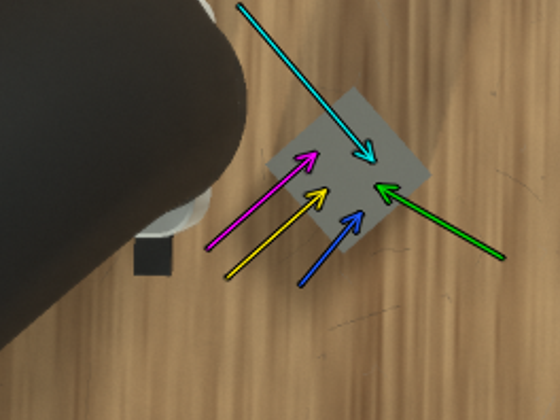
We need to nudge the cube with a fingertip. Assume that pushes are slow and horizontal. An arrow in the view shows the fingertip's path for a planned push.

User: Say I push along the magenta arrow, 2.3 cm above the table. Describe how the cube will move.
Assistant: It slides, and turns clockwise by about 30° (seen from above).
